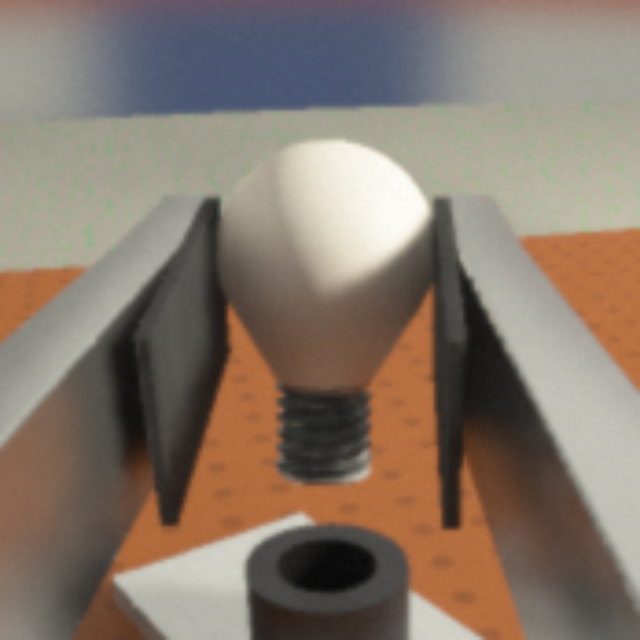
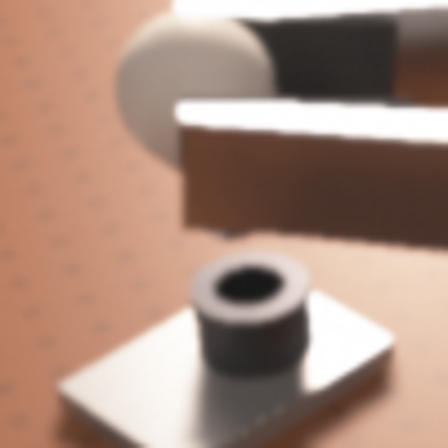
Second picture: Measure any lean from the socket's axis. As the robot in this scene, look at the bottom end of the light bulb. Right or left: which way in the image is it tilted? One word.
right
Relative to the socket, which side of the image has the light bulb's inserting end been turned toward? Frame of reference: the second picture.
Right
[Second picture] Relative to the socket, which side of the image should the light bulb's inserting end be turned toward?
Left
